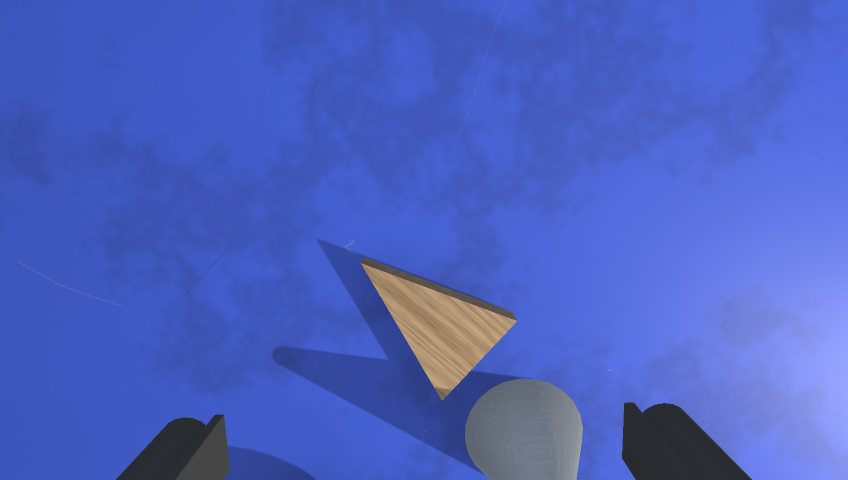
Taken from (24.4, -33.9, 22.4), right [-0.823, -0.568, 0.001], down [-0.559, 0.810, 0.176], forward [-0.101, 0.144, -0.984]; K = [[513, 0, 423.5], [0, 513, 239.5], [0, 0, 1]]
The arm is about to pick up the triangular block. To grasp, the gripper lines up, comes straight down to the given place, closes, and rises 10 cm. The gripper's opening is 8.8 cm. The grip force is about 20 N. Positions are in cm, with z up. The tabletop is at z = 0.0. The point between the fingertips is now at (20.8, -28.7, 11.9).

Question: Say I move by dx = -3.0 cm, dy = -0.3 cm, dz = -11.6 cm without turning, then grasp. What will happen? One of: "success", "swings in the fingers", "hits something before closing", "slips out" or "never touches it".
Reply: success

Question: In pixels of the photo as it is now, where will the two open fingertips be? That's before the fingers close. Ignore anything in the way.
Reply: (385, 326) and (580, 320)

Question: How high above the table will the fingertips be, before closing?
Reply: 0.3 cm

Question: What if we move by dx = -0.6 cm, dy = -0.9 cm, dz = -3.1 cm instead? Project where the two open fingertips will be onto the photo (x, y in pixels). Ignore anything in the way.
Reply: (303, 366) and (615, 356)

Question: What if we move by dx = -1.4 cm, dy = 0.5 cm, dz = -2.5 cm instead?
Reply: (295, 429) and (616, 420)
